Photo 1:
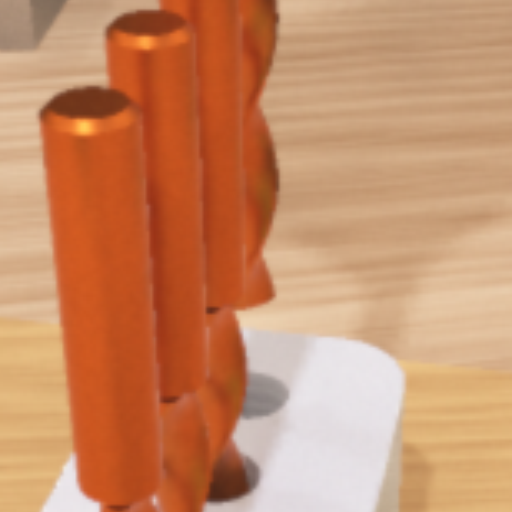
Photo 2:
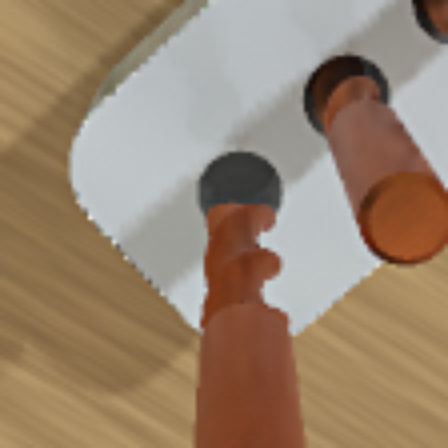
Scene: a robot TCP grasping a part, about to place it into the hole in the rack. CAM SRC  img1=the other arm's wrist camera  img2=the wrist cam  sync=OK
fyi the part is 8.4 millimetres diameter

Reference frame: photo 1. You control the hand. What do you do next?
It's lined up and straight, so slide it straight in.

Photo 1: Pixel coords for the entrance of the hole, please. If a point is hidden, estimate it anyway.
x=248, y=395

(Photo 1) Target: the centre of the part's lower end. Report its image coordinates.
x=247, y=301

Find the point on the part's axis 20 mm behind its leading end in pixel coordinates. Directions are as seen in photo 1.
x=245, y=163

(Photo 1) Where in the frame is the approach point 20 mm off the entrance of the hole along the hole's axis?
x=245, y=269

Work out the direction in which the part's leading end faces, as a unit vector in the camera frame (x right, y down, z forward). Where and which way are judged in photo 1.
[-0.03, 0.83, 0.56]

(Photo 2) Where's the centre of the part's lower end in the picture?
x=241, y=218

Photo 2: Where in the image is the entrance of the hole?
x=240, y=193

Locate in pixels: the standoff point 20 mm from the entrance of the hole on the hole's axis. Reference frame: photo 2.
x=242, y=229

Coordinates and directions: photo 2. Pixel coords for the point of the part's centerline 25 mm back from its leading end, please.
x=243, y=273

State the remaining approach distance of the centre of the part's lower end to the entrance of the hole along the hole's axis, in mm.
15 mm

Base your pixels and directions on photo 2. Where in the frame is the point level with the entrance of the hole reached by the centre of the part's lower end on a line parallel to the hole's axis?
x=239, y=191

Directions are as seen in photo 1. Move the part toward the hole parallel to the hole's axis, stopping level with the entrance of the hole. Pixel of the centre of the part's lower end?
x=249, y=395
